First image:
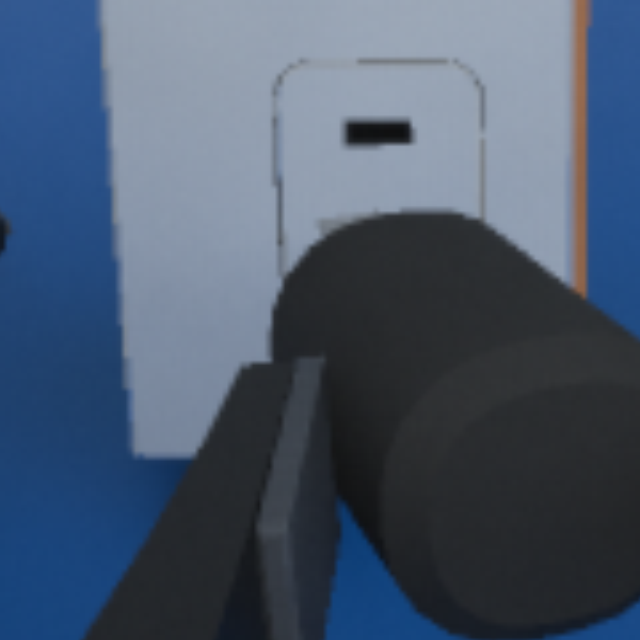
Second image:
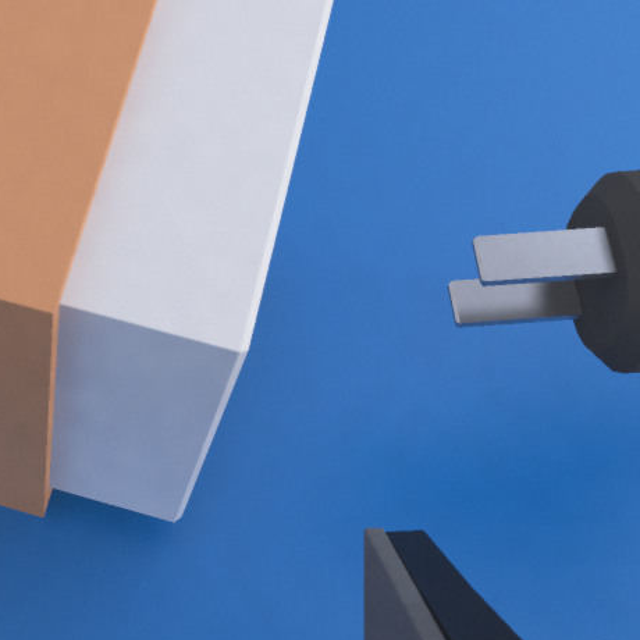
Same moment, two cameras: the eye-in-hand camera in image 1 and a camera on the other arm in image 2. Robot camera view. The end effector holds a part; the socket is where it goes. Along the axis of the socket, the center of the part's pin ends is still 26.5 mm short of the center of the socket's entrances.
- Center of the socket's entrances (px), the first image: (379, 185)
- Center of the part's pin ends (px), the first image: (352, 281)
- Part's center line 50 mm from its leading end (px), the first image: (516, 457)
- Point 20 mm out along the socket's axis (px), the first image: (368, 246)
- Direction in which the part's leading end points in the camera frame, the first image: [-0.29, -0.16, 0.94]
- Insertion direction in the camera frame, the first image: [0.04, -0.25, 0.97]
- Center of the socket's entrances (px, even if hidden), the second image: (268, 219)
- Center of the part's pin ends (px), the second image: (463, 283)
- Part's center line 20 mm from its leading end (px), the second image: (618, 272)
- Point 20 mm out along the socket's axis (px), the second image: (418, 258)
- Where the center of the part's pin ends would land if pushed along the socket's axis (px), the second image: (264, 232)
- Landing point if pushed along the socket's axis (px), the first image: (369, 196)
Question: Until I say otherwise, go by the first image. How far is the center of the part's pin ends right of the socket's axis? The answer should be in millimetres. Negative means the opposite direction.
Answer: -1
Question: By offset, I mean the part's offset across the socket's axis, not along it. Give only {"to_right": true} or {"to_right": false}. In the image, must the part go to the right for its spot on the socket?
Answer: {"to_right": true}
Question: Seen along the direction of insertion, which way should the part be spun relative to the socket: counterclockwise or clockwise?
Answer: It should be spun clockwise.
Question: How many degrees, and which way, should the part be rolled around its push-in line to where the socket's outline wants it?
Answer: 2° clockwise.
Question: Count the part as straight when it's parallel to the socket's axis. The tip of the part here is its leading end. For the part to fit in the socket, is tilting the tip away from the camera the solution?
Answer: No
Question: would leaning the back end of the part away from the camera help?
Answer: yes
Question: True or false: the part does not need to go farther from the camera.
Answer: True
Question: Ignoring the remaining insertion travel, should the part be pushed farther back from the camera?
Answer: No.
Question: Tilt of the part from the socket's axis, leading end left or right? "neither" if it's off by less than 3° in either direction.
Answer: Left
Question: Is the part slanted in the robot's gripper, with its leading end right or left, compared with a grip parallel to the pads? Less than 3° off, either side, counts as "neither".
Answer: Left
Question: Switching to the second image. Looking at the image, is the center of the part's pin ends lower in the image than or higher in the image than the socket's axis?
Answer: Lower
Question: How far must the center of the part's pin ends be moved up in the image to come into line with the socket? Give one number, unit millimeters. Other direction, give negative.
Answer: +2
